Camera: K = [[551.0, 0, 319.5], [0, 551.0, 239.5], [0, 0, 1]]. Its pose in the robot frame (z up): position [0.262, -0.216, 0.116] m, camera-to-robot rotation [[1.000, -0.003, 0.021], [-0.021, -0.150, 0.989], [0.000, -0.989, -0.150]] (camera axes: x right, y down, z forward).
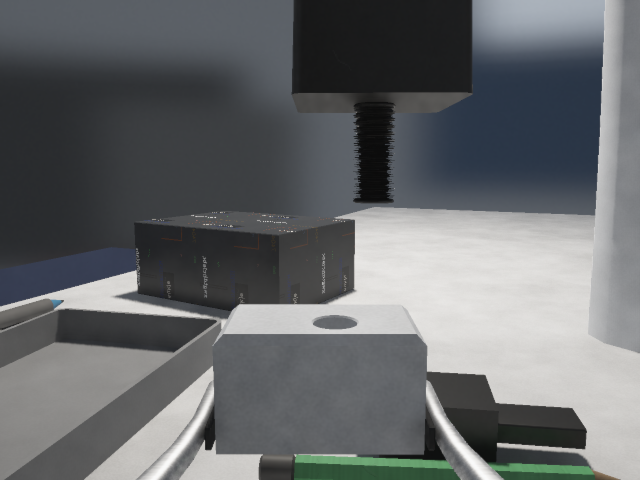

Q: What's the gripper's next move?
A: Swing the grasped table leg's tail end 2° towards the camera, pivoting on its tip. Shift the grasped table leg 7 mm left and 4 mm away from the camera. Then guide it straight in.
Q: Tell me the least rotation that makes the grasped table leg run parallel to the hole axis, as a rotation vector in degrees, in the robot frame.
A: [2, 0, 0]
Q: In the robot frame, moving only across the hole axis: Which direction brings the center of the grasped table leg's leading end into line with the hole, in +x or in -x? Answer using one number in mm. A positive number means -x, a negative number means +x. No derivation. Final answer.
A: 7
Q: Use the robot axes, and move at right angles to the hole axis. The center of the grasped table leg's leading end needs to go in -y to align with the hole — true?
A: No
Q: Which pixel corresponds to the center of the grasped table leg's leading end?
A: (373, 202)
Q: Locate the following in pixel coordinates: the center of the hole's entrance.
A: (335, 322)
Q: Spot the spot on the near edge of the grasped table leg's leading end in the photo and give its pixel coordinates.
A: (374, 203)
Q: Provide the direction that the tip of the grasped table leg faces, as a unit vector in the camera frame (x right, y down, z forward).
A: [0.00, 0.99, 0.12]
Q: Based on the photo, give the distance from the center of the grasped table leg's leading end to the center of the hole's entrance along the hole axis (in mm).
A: 25
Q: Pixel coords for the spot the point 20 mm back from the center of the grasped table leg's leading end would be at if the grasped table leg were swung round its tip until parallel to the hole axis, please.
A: (375, 93)
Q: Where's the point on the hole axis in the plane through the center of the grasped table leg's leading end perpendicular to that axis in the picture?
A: (335, 200)
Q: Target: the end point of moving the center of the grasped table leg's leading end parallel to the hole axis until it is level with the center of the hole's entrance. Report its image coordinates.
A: (371, 328)
